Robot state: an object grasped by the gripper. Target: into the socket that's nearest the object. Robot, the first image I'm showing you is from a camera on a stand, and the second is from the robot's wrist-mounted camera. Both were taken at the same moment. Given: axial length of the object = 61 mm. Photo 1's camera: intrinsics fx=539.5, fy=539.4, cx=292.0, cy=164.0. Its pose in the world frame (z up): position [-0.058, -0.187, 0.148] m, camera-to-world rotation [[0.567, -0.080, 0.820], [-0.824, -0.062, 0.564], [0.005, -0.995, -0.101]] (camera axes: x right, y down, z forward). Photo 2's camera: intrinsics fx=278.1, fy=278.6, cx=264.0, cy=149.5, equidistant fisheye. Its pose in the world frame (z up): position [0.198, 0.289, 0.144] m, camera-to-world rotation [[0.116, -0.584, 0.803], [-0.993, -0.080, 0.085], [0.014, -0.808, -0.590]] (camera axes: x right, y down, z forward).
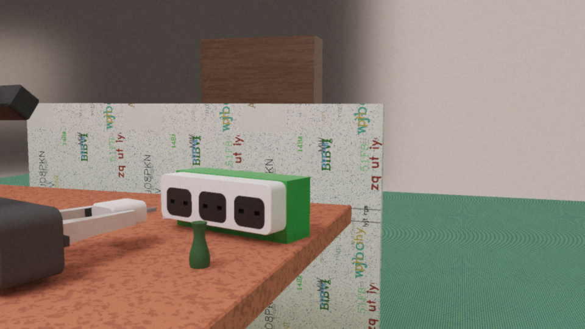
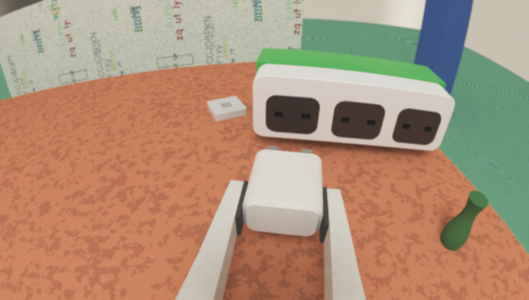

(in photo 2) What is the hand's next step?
It's lined up and straight, so push it straight in.
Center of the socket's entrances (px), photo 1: (179, 202)
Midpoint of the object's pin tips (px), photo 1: (148, 208)
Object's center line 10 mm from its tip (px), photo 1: (141, 209)
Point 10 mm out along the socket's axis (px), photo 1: (172, 203)
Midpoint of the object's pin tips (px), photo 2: (289, 149)
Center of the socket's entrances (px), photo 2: (292, 115)
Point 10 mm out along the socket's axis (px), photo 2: (291, 121)
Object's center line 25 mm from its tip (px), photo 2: (287, 174)
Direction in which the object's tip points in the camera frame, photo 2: [0.14, -0.58, 0.80]
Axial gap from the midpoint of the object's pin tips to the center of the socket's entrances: 46.5 mm
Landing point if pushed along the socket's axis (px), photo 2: (292, 115)
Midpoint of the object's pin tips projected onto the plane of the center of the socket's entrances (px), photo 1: (179, 202)
